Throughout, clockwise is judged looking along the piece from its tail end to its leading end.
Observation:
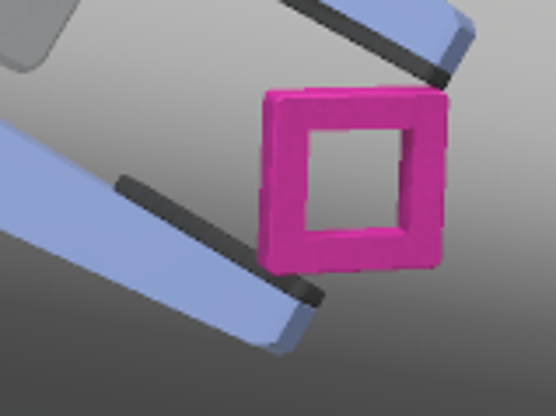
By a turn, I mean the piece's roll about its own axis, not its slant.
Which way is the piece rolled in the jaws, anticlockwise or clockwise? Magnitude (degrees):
Clockwise, 29°
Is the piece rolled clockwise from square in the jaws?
Yes
